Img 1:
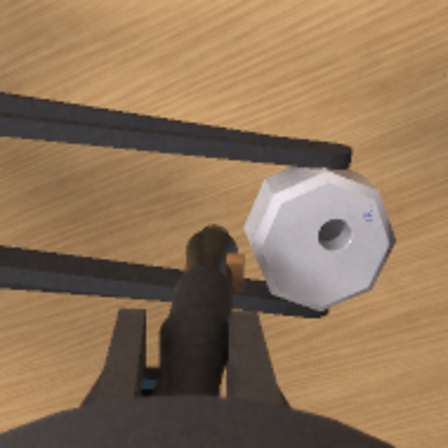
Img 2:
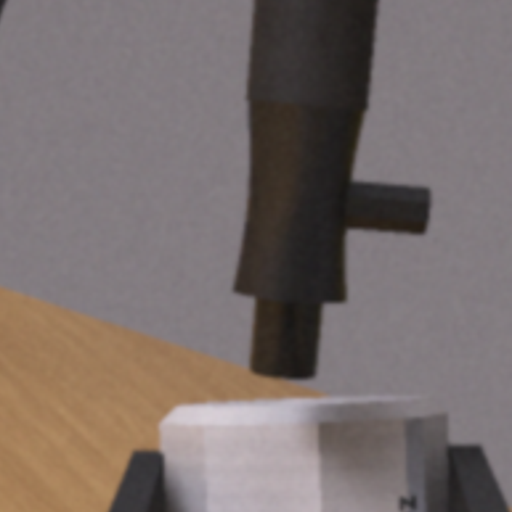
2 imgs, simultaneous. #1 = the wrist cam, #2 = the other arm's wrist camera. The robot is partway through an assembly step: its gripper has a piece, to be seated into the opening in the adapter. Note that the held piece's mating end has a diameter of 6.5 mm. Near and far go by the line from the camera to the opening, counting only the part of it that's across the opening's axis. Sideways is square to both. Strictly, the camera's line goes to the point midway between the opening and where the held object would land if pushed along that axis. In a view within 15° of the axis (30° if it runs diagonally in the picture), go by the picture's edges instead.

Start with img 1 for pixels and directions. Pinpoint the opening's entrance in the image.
[335, 235]
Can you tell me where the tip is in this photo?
[214, 238]
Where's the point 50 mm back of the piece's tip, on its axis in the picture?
[191, 365]
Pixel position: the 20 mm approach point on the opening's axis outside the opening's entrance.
[356, 266]
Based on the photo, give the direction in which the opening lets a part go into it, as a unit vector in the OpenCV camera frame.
[-0.05, -0.43, 0.90]
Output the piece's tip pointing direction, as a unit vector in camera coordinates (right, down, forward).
[0.11, -0.53, 0.84]
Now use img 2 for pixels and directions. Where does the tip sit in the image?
[282, 373]
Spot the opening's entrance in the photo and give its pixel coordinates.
[281, 401]
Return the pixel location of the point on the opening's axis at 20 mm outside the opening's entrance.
[274, 222]
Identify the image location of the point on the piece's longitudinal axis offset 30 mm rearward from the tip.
[311, 49]
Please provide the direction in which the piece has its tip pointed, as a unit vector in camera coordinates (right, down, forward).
[-0.09, 0.97, 0.22]
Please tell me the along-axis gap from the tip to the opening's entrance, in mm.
3.3 mm
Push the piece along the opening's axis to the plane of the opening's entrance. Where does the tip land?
[283, 408]
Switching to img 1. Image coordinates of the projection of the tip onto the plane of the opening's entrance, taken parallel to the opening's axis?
[213, 233]
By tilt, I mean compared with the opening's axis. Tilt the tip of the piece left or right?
Left
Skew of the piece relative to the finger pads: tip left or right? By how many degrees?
Right, 6°
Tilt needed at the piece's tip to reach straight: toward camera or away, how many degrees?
Away, 2°
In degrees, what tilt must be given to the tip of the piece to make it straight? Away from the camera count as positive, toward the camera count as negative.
+2°
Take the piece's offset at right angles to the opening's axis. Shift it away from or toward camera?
Away
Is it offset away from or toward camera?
Toward
